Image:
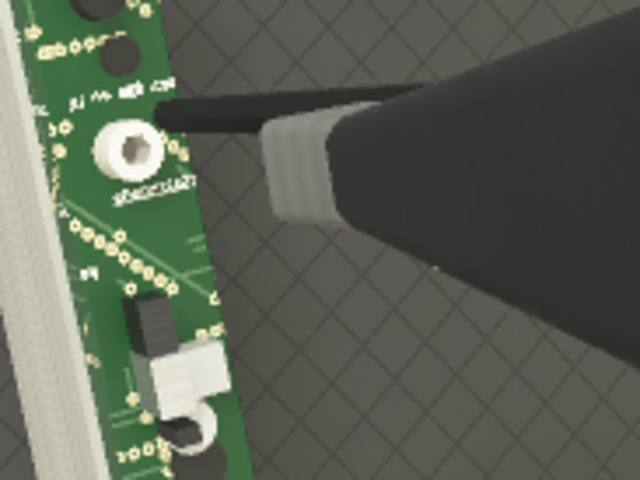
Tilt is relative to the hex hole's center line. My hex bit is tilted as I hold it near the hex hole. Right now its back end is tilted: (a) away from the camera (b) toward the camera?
b
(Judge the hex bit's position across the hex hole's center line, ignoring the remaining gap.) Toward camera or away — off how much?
3.8 mm toward the camera.
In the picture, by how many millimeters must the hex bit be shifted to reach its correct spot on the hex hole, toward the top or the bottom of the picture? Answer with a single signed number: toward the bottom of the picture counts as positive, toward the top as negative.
+4.4 mm
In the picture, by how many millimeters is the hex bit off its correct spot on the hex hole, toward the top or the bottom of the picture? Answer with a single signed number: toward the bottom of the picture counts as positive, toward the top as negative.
-4.4 mm
